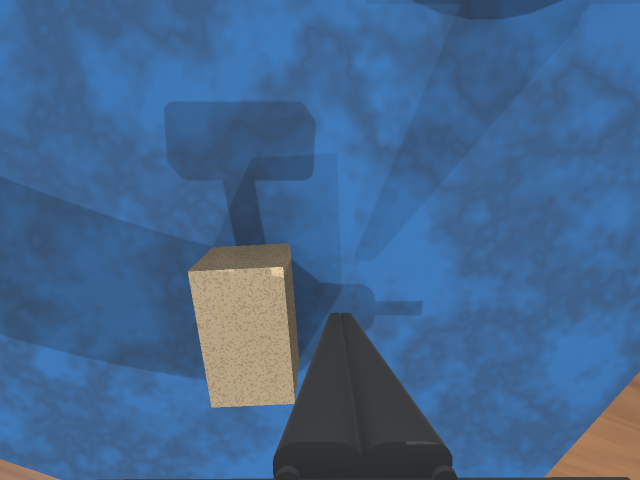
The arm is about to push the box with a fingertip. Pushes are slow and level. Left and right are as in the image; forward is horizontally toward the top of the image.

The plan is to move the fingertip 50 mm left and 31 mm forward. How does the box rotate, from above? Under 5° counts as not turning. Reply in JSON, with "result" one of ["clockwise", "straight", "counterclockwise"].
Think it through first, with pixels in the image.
The push goes from [340, 316] to [232, 255].
In the image, it goes mostly left.
The center of mass is at [252, 322].
The push's line passes above the center of mass.
Pushing left, above the center of mass, turns it counterclockwise.
Answer: {"result": "counterclockwise"}

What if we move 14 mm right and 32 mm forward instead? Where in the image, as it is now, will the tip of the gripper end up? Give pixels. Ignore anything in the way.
[372, 253]

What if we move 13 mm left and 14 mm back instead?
[314, 341]

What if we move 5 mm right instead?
[350, 316]
